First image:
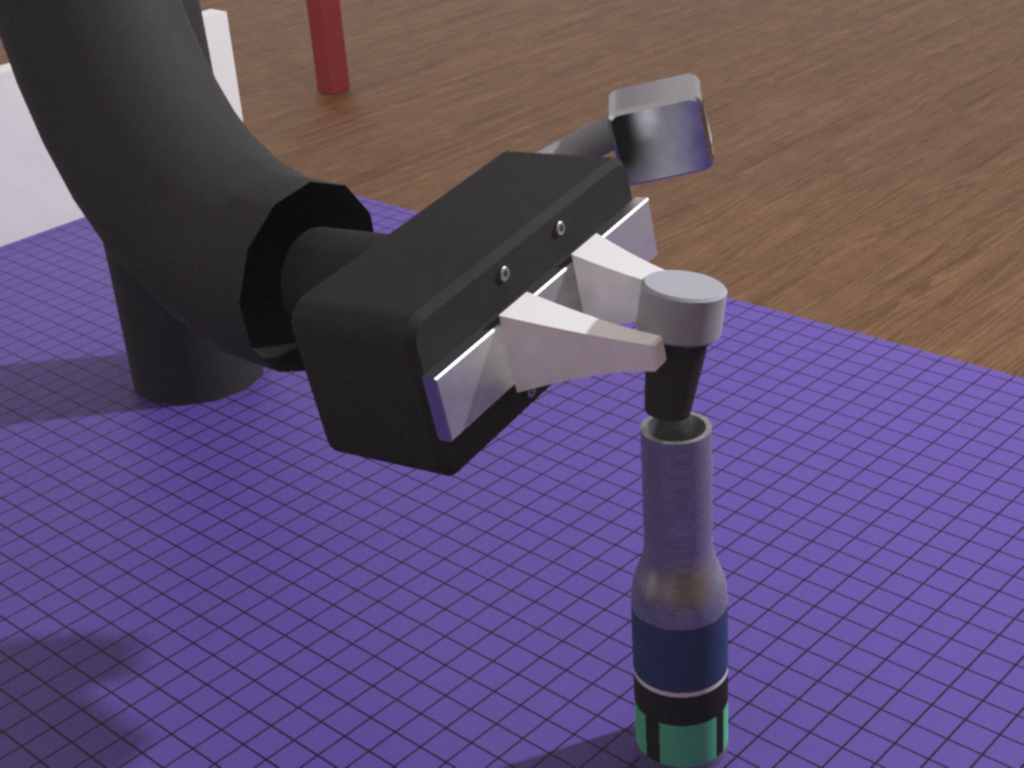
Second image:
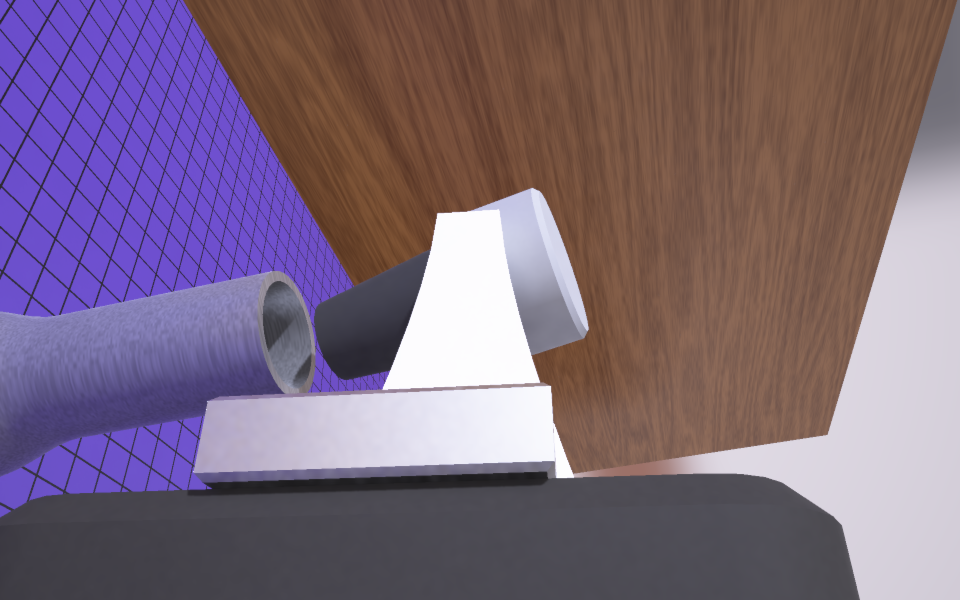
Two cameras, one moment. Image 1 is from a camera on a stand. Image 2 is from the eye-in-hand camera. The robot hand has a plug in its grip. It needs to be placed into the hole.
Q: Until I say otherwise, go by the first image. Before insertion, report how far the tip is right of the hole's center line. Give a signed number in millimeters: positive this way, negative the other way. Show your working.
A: Tip at (667, 411), hole at (675, 426)
Gap along the axis ≈ 7.5 mm
Pushed straight in, it lands at (667, 431)
Its miss has a component of 8.3 px left
Scale that way ≈ 3.03 px/mm
Offset = 8.3 / 3.03 = 2.7 mm
=> -2.7
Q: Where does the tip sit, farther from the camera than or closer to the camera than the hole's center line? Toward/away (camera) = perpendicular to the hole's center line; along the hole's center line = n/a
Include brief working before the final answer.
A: The first image: tip at (667, 411), hole at (675, 426)
The second image: tip at (335, 340), hole at (288, 334)
Let g be the gap along the axis, d the offset away from the first image's camera, and s the offset to the right in the first image
s ≈ -2.7 mm
In the first image it looks 5.2 mm out along the axis: 0.88 g + 0.48 d = 5.2
In the second image it looks 8.0 mm out along the axis: 0.92 g - 0.4 d + 0.01 s = 8.0
Solving: g = 7.5 mm, d = -2.9 mm
=> Closer
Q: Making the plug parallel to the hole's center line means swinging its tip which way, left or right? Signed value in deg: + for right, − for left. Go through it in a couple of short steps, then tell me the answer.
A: Tip at (667, 411)
30 mm back along its center line: (678, 327)
If it were straight, that would be at (665, 328)
The difference has a component of 13.2 px right
At about 3.14 px/mm, that's 13.2 / 3.14 = 4.2 mm
Its tail end leans asin(4.2 / 30) = 8° that way, so its tip points left
=> 8
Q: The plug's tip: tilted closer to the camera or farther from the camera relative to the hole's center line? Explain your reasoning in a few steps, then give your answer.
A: If it were straight, the plug would be seen about 62° from end-on
It's seen about 65° from end-on
Its tail end leans 65 - 62 = 3° farther from the camera, so its tip points closer to the camera
=> Closer
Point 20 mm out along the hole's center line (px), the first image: (674, 373)
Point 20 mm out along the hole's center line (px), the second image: (392, 314)
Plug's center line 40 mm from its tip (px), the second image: (538, 270)
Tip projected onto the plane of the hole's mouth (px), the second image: (297, 348)
